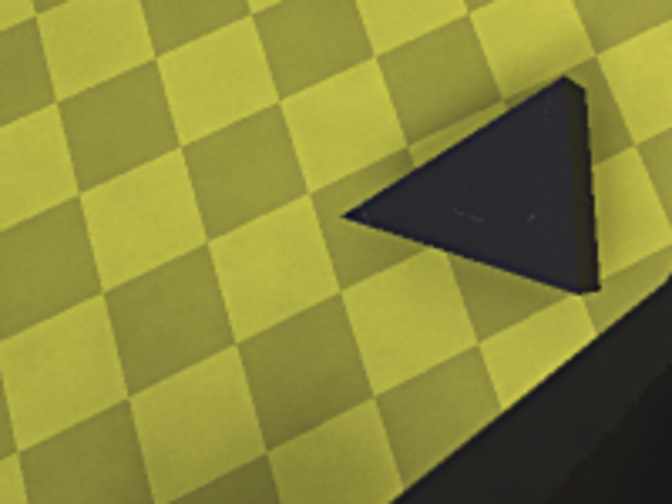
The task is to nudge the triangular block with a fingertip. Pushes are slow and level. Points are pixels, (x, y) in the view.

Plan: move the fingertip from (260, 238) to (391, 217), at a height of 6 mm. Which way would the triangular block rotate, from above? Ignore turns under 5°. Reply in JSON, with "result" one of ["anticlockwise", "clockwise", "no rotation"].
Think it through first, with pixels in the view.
In the view, it goes mostly right.
The center of mass is at (509, 195). Projected to the push's height, it's at (513, 196).
The push's line passes through the center of mass.
Pushing right, through the center of mass, slides it with almost no turn.
Answer: {"result": "no rotation"}
